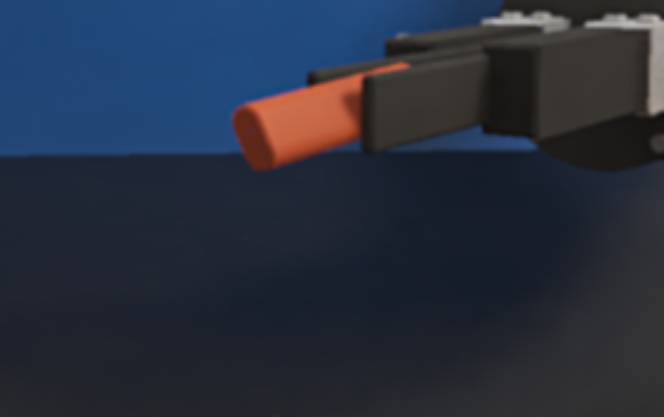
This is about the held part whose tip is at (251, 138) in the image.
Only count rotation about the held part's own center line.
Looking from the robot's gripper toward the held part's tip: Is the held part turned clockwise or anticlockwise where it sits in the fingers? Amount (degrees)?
Clockwise, 27°
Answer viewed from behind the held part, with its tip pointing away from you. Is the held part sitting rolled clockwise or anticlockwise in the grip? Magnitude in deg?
Clockwise, 27°
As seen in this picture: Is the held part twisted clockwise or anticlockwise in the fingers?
Anticlockwise
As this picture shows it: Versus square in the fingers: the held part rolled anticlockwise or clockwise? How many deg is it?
Anticlockwise, 27°
